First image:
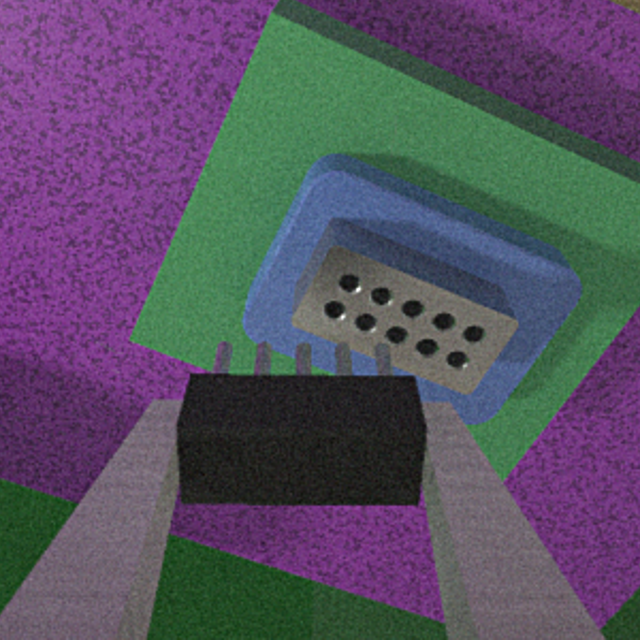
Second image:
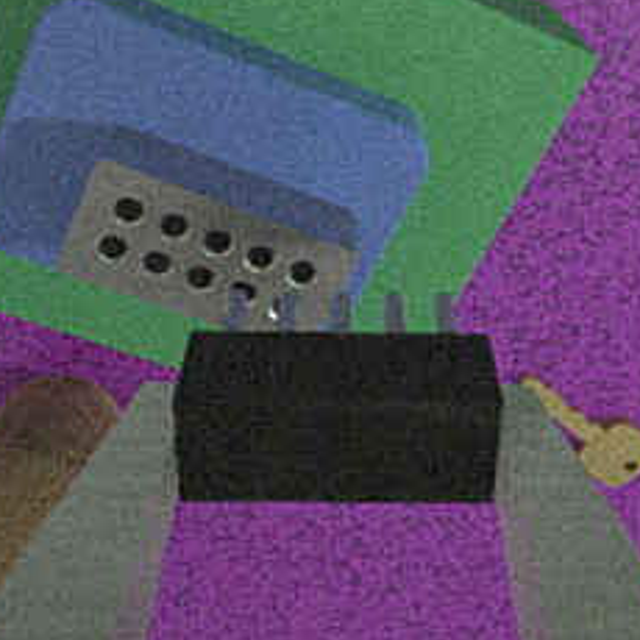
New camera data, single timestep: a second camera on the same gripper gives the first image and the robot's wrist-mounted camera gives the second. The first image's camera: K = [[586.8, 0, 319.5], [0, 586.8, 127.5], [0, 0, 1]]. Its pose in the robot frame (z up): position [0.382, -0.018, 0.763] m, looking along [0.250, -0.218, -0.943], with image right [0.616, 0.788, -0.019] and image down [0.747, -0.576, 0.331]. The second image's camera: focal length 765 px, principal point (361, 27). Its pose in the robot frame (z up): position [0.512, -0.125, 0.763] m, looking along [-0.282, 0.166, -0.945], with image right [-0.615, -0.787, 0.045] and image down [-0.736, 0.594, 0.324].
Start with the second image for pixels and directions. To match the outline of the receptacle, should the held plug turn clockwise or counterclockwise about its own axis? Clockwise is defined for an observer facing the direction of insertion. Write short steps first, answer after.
Across its leading end, its midline runs from (228, 319) to (451, 321)
Matched to the receptacle, that would run from (236, 282) to (439, 357)
So it's rolled about 24° counterclockwise
So: clockwise
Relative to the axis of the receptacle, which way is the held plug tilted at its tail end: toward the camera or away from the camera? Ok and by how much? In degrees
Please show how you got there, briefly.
If it were straight, the held plug would be seen about 40° from end-on
It's seen about 40° from end-on
Its tail end leans 40 - 40 = 0°
So: 0 degrees
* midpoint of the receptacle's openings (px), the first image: (404, 323)
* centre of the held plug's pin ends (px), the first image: (303, 364)
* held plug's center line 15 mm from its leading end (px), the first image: (302, 422)
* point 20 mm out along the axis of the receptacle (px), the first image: (416, 388)
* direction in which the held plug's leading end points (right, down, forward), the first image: [-0.01, -0.33, 0.94]
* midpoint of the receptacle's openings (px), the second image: (208, 262)
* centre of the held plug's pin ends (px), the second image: (340, 320)
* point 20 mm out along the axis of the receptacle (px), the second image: (189, 344)
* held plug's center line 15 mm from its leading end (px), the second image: (338, 394)
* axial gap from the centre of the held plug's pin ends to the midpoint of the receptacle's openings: 14.7 mm
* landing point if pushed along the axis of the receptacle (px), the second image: (338, 262)
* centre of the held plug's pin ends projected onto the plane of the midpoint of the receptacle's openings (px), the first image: (306, 318)
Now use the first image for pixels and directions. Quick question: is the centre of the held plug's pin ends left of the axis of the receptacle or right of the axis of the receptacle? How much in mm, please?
left, 22.5 mm
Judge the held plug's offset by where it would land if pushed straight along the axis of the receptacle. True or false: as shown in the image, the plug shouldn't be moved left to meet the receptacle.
True
